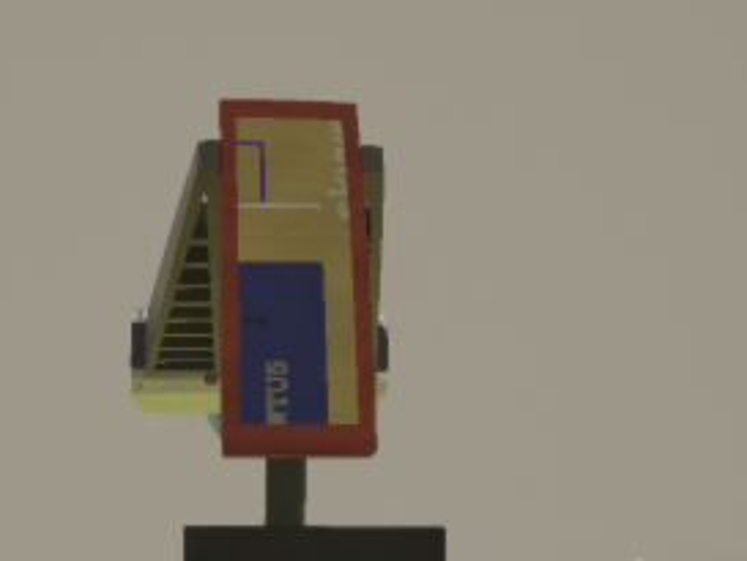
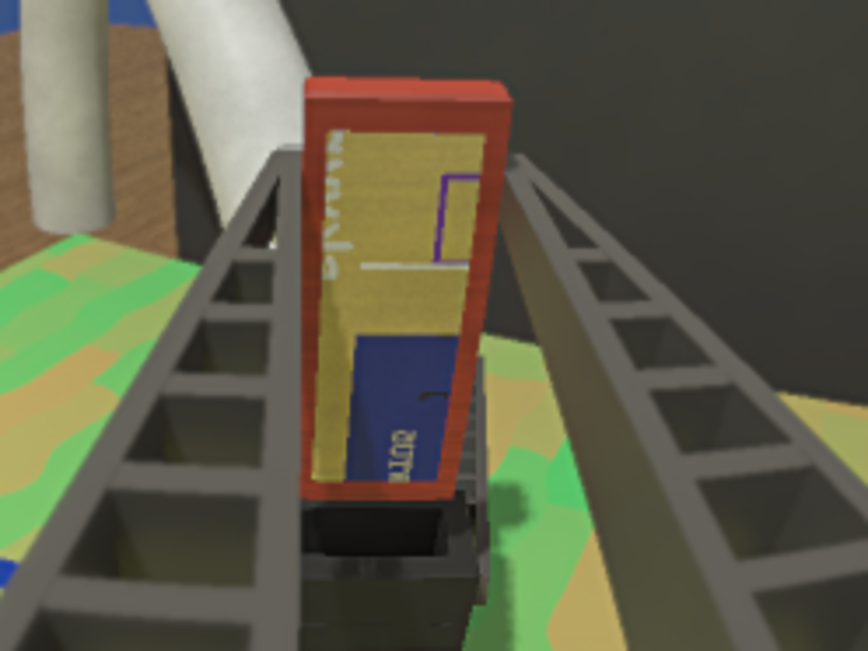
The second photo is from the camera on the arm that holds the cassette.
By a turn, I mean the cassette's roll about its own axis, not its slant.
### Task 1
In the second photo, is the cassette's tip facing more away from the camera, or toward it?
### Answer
away

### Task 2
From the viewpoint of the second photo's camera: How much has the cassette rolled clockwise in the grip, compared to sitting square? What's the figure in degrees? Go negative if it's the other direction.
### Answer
0
